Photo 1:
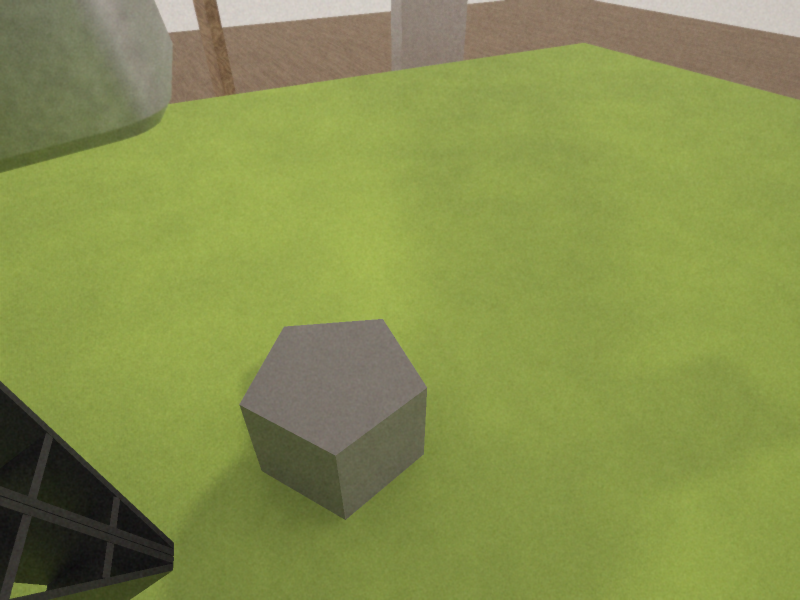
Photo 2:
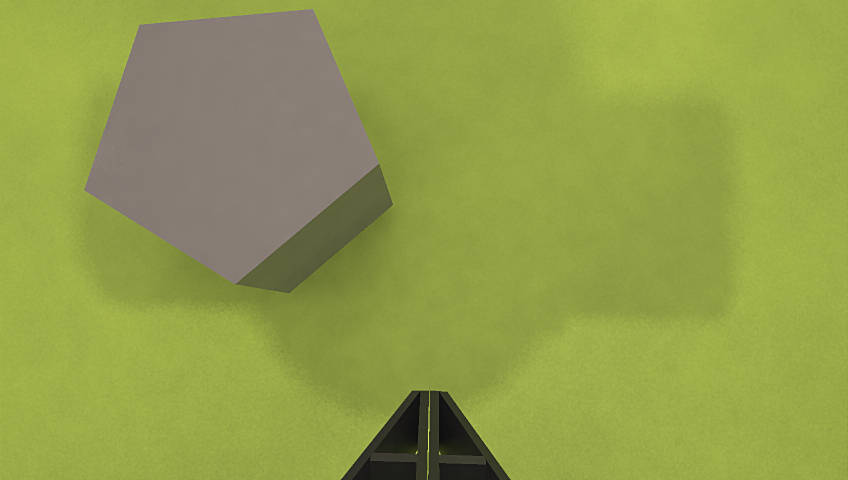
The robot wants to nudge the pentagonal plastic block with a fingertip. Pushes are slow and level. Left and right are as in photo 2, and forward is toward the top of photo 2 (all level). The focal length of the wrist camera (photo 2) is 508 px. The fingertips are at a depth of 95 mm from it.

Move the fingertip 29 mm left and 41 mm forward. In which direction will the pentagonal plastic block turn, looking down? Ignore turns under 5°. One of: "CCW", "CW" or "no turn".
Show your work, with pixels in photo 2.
The push goes from (429, 419) to (282, 203).
In photo 2, it goes mostly up.
The center of mass is at (260, 159). Projected to the push's height, it's at (248, 148).
The push's line passes through the center of mass.
Pushing up, through the center of mass, slides it with almost no turn.
Answer: no turn

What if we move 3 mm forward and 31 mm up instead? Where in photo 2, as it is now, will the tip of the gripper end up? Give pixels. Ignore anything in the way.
(427, 440)
